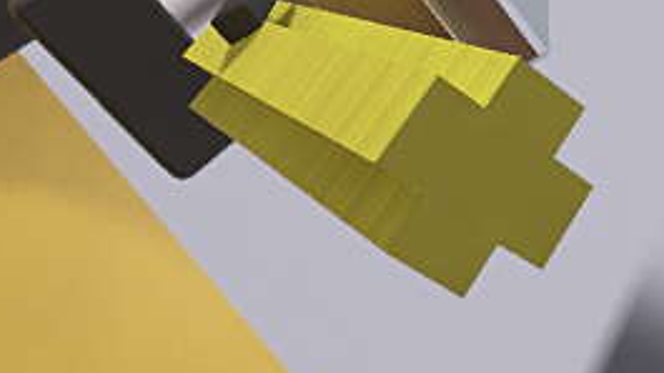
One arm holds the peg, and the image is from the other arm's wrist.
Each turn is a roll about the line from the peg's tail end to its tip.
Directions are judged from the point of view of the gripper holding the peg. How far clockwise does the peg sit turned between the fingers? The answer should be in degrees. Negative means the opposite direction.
14
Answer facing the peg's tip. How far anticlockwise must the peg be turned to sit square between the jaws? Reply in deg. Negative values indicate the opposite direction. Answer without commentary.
-14
